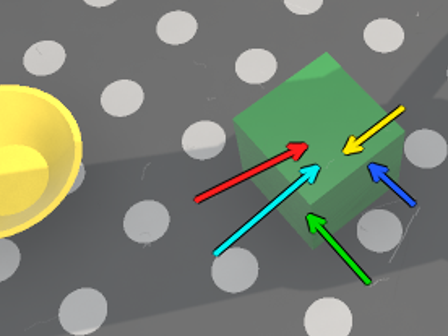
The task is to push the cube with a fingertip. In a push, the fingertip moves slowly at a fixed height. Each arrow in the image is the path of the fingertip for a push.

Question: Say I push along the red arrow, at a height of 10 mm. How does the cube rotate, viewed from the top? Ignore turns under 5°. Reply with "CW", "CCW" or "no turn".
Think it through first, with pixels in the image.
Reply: The push goes from [197, 199] to [304, 146].
In the image, it goes mostly right.
The center of mass is at [319, 152]. Projected to the push's height, it's at [320, 168].
The push's line passes above the center of mass.
Pushing right, above the center of mass, turns it clockwise.
Answer: CW
